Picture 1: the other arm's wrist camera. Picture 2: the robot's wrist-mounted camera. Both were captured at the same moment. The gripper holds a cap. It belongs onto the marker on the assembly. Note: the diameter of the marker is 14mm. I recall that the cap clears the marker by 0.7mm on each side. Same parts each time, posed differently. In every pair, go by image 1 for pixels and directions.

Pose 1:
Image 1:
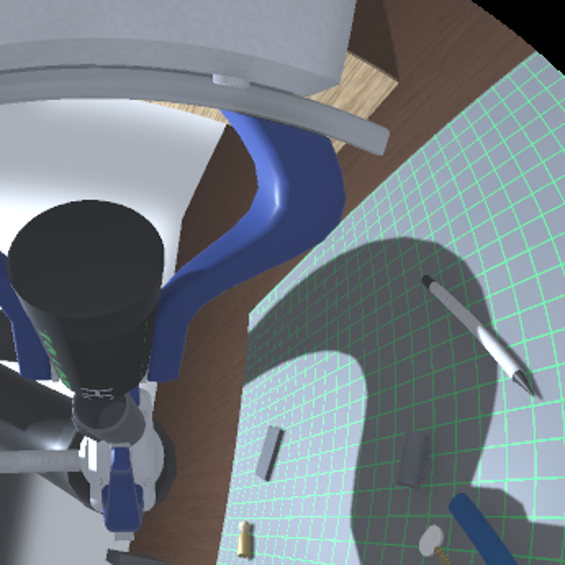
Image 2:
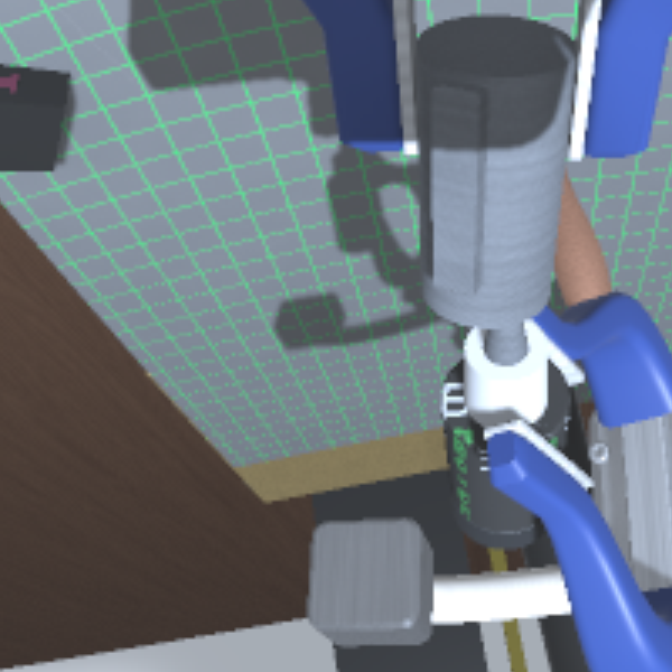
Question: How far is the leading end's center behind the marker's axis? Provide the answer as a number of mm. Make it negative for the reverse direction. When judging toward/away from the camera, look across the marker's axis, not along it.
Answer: -2.3

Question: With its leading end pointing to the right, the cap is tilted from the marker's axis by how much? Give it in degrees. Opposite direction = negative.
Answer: -10.2

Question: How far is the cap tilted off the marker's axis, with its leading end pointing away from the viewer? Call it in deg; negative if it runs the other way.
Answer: -1.4
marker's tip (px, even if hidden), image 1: (106, 386)
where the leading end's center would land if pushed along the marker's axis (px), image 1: (98, 395)

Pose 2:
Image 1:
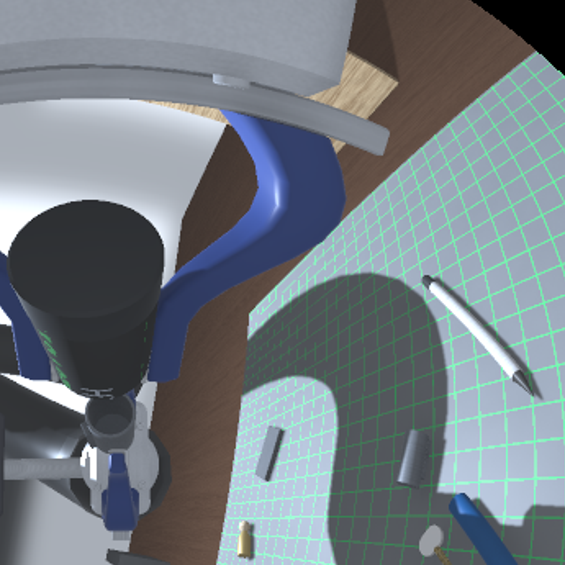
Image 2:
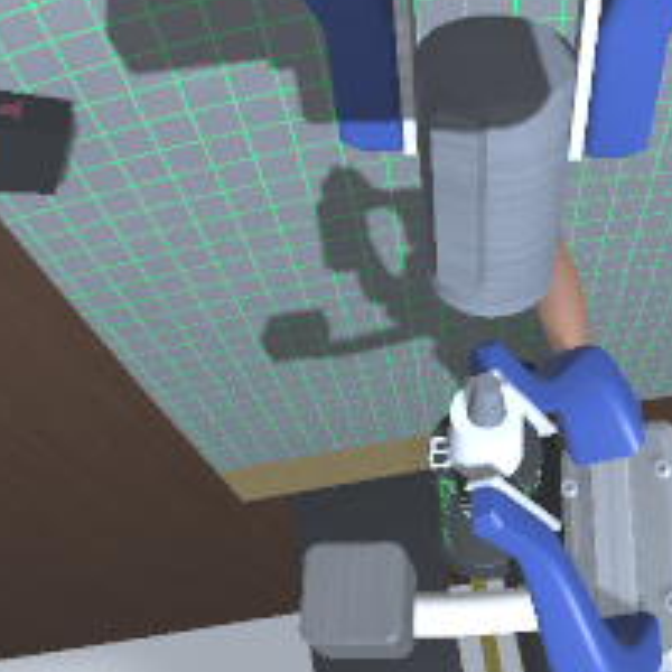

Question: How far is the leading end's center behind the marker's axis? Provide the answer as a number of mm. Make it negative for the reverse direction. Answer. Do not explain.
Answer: 0.0

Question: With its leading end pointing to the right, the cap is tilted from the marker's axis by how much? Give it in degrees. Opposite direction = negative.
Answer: 0.0

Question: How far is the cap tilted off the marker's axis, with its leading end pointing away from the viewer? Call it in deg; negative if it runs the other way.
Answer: 0.0
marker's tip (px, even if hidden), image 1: (106, 386)
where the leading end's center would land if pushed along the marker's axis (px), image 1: (106, 386)
